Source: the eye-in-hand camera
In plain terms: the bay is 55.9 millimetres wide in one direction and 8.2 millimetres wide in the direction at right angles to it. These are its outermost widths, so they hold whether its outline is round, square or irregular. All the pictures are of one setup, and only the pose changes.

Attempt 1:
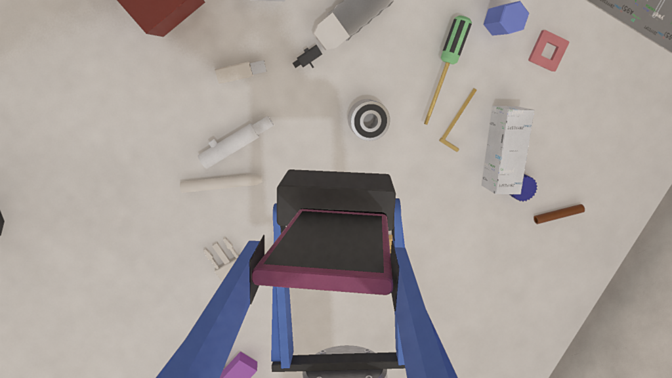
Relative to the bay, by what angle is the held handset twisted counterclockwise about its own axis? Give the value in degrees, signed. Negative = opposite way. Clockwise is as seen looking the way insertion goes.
0
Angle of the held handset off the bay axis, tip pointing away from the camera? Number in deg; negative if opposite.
+5
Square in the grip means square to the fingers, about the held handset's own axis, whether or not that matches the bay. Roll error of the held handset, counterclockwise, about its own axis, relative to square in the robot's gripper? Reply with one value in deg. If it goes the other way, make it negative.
0
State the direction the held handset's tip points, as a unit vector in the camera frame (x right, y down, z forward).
[0.08, -0.18, 0.98]

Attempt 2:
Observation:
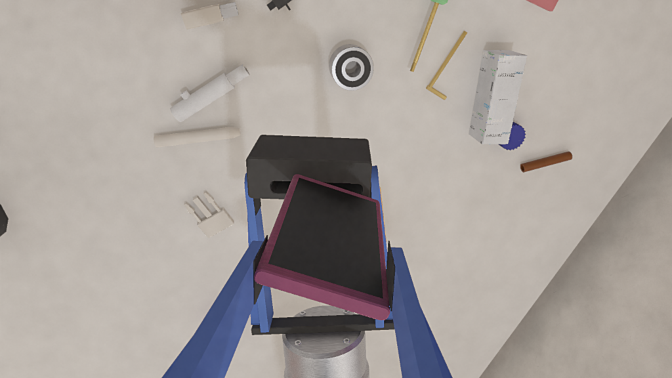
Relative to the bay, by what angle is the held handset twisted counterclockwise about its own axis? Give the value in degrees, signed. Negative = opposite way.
-17
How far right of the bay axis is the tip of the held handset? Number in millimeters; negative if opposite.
+12.0
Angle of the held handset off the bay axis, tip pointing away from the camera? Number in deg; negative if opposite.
+2
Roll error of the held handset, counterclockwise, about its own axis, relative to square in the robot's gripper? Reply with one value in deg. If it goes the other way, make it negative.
-17
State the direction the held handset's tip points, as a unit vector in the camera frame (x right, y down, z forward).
[0.04, -0.39, 0.92]

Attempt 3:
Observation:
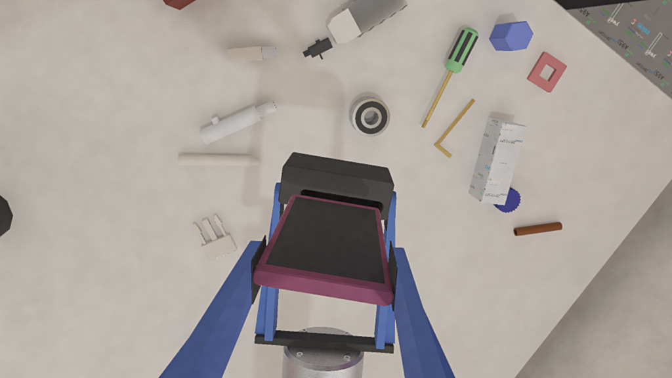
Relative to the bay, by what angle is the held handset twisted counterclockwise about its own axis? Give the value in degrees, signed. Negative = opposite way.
0
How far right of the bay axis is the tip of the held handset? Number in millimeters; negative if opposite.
-3.7
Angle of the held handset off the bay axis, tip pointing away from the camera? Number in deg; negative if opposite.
0
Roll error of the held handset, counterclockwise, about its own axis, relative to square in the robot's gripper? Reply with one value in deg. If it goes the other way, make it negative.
-7
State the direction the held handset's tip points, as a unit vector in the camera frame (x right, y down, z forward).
[0.03, -0.27, 0.96]

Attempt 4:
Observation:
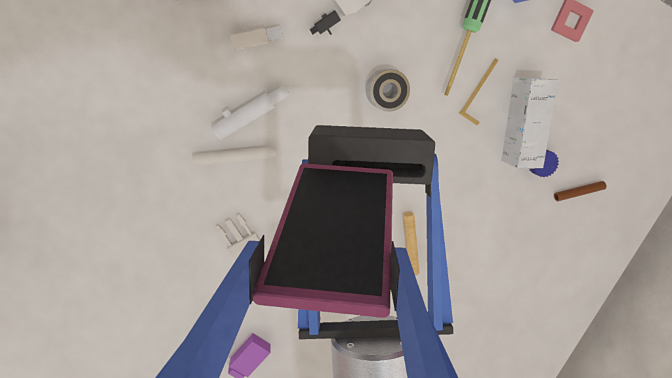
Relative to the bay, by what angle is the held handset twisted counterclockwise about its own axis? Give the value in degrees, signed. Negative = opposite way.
0
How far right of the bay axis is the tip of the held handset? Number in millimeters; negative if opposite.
-19.0
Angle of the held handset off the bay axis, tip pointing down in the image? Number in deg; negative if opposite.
-19
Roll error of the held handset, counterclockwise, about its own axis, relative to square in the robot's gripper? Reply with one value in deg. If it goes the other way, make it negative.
+1
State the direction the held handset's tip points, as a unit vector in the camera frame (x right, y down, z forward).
[0.11, -0.56, 0.82]

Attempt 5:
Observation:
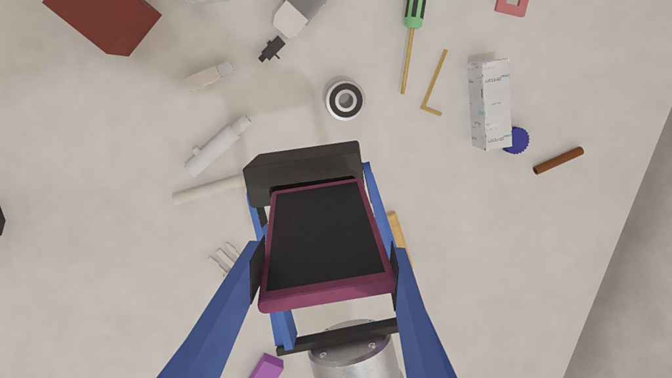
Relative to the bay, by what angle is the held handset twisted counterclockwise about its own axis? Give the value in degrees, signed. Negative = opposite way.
-1
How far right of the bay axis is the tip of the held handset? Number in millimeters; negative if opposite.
+3.3
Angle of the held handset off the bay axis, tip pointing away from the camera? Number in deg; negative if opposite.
-6
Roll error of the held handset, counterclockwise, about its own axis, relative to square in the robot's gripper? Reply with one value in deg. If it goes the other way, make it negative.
+9
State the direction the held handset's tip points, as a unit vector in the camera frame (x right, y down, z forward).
[-0.09, -0.41, 0.91]

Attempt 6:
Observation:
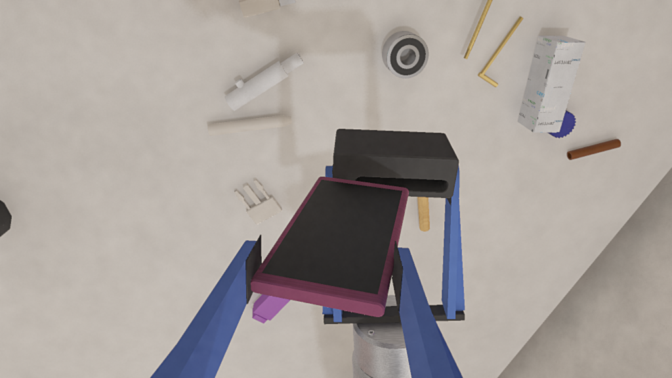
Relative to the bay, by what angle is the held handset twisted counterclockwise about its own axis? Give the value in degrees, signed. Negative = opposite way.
0
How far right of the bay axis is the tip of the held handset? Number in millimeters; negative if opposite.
-23.2
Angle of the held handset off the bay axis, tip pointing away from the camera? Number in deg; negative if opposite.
+3
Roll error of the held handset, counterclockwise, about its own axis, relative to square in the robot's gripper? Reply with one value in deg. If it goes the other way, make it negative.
0
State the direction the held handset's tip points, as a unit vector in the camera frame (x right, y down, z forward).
[0.23, -0.44, 0.87]

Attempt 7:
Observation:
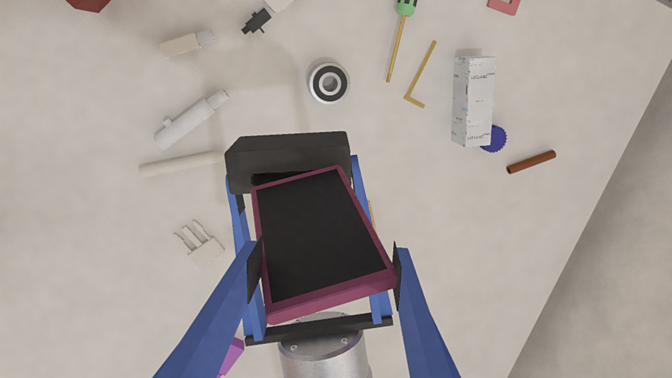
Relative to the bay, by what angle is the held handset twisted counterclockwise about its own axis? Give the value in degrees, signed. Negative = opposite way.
+8
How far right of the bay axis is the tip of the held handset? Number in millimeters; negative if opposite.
-0.1
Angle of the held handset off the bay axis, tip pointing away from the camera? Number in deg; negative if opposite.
-8
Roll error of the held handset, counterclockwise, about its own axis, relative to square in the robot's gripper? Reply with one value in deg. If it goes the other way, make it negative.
+11
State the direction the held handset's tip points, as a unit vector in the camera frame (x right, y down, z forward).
[-0.24, -0.49, 0.84]

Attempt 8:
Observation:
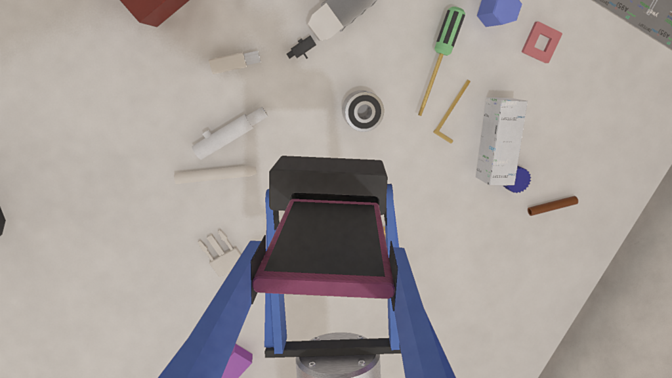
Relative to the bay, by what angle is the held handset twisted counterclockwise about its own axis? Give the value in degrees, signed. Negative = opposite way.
0
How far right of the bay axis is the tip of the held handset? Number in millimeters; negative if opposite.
0.0
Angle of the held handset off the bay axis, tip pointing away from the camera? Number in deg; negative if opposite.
0
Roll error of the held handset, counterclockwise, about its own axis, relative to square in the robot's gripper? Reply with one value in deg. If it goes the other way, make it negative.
0
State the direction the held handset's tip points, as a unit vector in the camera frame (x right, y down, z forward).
[0.02, -0.27, 0.96]
